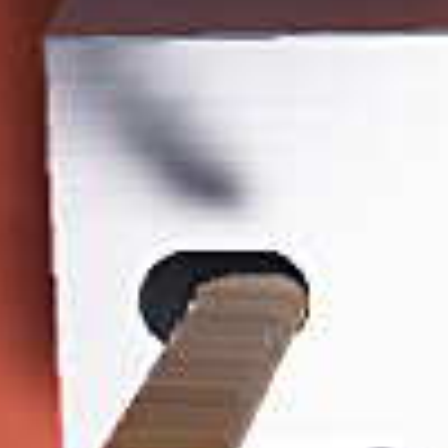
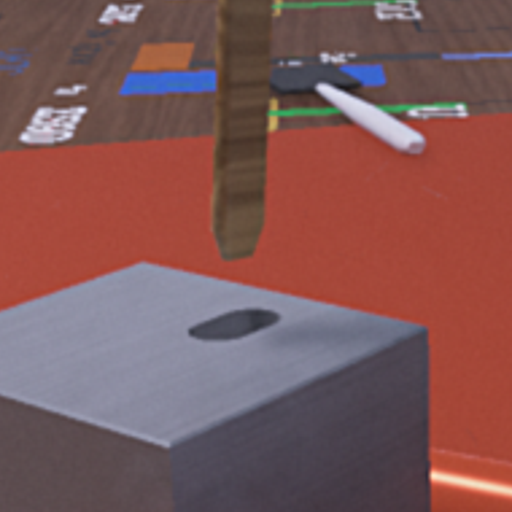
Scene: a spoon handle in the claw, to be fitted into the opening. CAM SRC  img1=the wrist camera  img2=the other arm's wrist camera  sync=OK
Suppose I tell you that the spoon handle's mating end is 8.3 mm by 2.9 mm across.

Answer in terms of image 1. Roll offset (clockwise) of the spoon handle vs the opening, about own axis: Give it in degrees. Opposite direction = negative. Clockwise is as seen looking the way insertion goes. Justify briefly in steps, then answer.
Across its leading end, its midline runs from [227, 285] to [293, 287]
Matched to the opening, that would run from [227, 286] to [293, 287]
So it's rolled about 1° clockwise
Answer: 1
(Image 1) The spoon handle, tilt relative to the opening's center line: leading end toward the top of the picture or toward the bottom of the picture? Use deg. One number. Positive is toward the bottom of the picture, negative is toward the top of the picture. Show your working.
Leading end at [260, 286]
30 mm back along its center line: [197, 402]
If it were straight, that would be at [248, 406]
The difference has a component of 2.4 px toward the top of the picture
At about 14.77 px/mm, that's 2.4 / 14.77 = 0.2 mm
Its back end leans asin(0.2 / 30) = 0° that way
Answer: 0
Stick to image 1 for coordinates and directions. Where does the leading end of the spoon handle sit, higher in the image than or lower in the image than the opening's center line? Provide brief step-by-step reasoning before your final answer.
Leading end at [260, 286], opening at [224, 300]
Gap along the axis ≈ 10.3 mm
Pushed straight in, it lands at [263, 252]
Its miss has a component of 49.1 px toward the top of the picture
Scale that way ≈ 12.47 px/mm
Offset = 49.1 / 12.47 = 3.9 mm
Answer: higher
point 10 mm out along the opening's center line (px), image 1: [219, 335]
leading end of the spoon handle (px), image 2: [237, 257]
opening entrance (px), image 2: [235, 324]
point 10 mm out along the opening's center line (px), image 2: [231, 249]
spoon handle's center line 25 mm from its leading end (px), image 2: [243, 52]
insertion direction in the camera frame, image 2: [0.04, 0.94, 0.34]
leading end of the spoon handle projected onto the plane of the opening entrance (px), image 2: [241, 336]
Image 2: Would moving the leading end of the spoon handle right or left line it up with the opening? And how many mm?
left, 0.7 mm
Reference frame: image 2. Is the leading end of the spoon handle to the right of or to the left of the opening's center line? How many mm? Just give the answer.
right, 0.7 mm
